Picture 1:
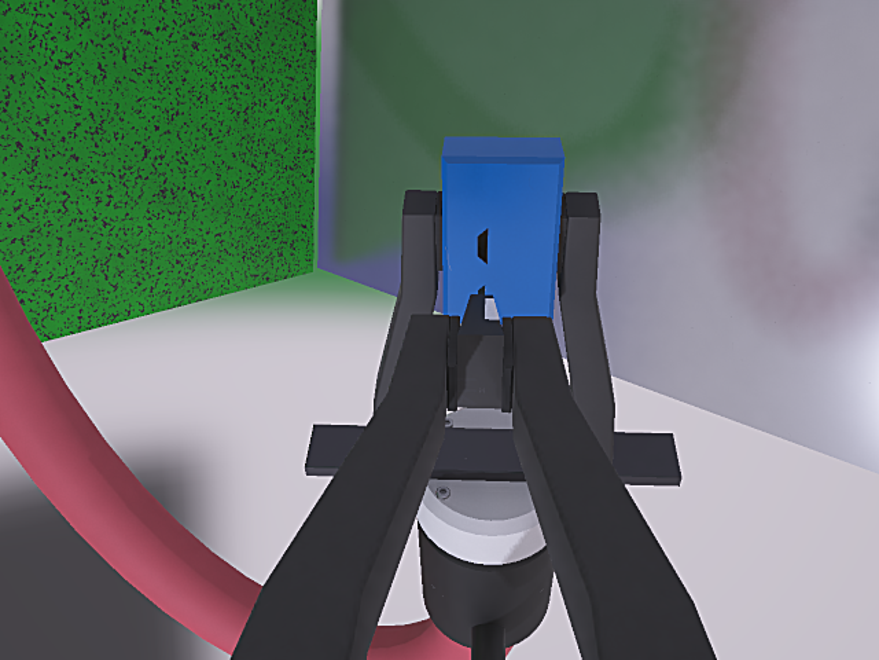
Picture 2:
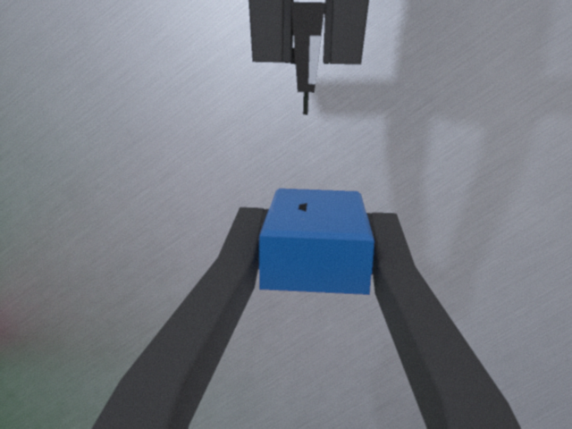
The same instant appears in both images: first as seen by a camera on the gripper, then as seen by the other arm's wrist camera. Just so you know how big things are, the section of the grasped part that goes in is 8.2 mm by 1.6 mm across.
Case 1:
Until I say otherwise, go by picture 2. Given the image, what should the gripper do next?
It's lined up and straight, so slide it straight in.
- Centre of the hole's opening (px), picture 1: (482, 246)
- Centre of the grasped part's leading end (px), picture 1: (481, 299)
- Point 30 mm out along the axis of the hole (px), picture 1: (481, 300)
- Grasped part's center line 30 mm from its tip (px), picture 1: (480, 370)
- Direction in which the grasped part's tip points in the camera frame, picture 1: [0.05, -0.50, 0.86]
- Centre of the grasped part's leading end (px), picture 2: (305, 113)
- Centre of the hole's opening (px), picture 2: (302, 206)
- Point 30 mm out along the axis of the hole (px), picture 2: (305, 111)
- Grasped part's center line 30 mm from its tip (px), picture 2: (308, 7)
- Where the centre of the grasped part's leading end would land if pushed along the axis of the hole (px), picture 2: (302, 206)
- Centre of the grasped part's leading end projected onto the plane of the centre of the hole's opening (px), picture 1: (482, 246)
